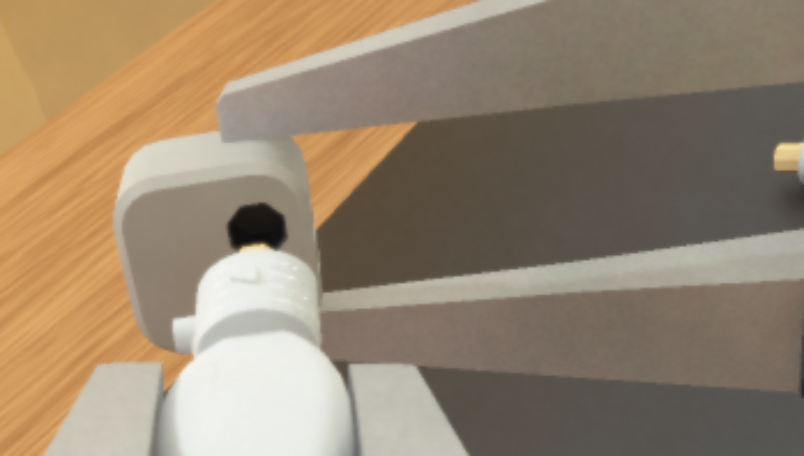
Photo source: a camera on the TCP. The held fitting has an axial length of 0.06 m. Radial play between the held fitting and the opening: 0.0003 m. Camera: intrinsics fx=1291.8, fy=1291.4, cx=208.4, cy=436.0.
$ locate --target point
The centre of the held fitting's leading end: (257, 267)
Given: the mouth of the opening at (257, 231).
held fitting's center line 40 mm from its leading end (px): (255, 426)
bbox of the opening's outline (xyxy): [229, 205, 284, 256]
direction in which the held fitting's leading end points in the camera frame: [0.04, -0.54, 0.84]
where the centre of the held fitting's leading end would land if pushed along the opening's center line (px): (257, 231)
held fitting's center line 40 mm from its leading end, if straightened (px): (256, 426)
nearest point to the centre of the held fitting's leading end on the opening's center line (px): (257, 267)
